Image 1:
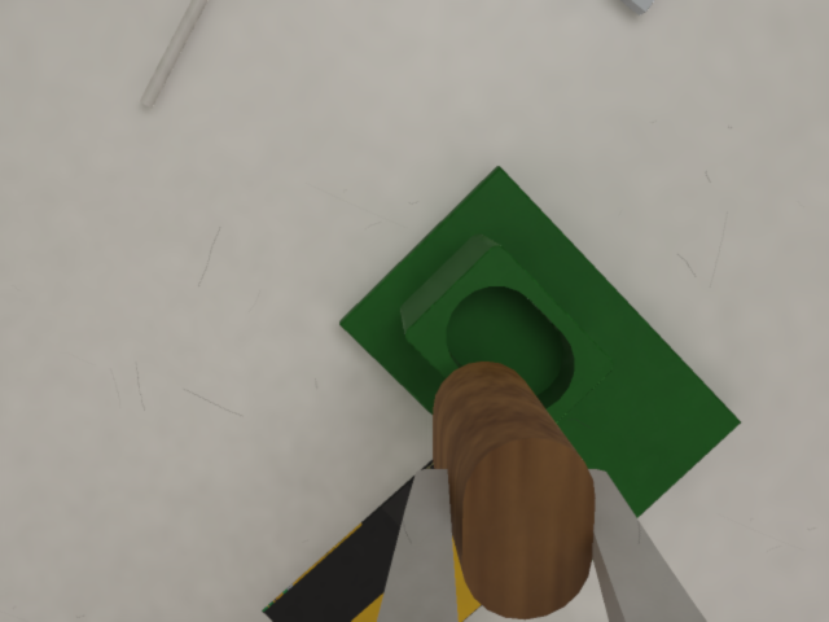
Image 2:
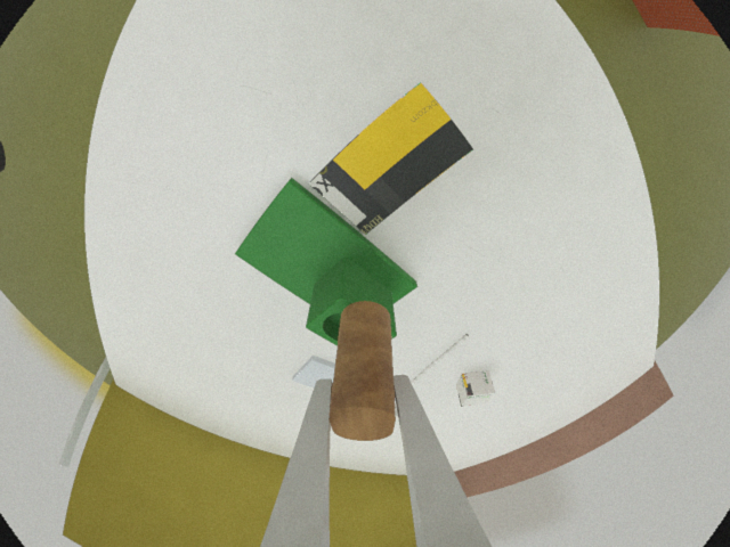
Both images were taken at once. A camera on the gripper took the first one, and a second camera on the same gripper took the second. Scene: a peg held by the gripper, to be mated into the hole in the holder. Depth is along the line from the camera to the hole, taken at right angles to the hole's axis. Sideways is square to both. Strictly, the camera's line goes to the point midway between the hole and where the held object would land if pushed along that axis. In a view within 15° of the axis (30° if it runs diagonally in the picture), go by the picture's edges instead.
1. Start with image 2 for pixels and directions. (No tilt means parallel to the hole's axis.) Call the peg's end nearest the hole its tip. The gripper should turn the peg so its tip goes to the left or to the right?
So the tip goes to the left.
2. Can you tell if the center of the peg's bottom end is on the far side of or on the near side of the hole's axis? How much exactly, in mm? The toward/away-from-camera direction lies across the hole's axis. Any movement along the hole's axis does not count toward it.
18.0 mm to the near side
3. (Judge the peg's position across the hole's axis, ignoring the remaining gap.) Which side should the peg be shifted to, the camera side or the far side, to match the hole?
The far side, 18.0 mm.
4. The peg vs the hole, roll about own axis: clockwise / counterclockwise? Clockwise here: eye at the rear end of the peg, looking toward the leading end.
Clockwise
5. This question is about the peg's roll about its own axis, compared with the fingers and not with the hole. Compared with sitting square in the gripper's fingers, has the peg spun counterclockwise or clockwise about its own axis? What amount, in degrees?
0°
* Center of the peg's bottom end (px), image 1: [482, 432]
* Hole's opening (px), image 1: [510, 350]
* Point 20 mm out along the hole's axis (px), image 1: [524, 369]
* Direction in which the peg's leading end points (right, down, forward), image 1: [-0.08, -0.20, 0.98]
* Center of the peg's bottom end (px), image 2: [365, 327]
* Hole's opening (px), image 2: [351, 332]
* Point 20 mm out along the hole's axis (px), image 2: [350, 360]
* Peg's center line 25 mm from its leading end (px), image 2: [364, 368]
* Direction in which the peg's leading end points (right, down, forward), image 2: [0.03, -0.60, 0.80]
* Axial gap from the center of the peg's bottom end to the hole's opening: 11.7 mm
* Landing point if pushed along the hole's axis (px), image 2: [365, 310]
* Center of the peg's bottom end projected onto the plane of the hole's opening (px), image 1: [476, 418]
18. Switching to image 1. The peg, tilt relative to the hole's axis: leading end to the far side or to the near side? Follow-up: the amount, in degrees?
3° to the near side
